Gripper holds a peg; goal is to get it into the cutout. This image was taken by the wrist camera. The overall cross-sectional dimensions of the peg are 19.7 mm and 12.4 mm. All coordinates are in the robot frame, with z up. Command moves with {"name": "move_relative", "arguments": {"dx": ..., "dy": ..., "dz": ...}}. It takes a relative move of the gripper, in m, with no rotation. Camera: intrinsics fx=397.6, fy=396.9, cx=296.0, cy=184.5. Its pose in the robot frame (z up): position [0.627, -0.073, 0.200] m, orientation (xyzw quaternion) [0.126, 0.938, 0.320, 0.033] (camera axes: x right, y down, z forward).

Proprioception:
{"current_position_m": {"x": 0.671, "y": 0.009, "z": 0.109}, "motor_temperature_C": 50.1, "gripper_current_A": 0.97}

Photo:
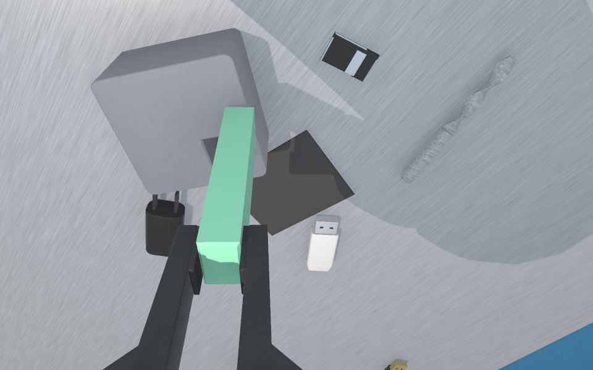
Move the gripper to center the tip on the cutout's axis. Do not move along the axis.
{"name": "move_relative", "arguments": {"dx": 0.015, "dy": 0.014, "dz": 0.000}}
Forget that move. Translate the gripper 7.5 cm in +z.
{"name": "move_relative", "arguments": {"dx": 0.000, "dy": 0.000, "dz": 0.075}}
